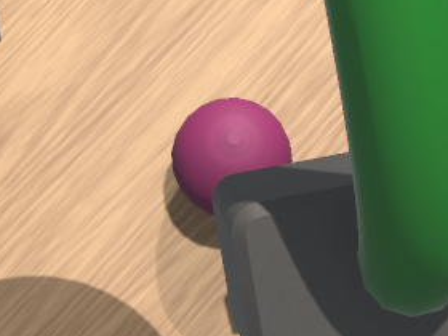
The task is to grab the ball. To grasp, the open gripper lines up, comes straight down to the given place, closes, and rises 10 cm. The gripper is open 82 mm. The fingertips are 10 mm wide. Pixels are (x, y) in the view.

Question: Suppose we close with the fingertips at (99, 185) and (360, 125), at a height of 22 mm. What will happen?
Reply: It's held firmly, and lifts cleanly.
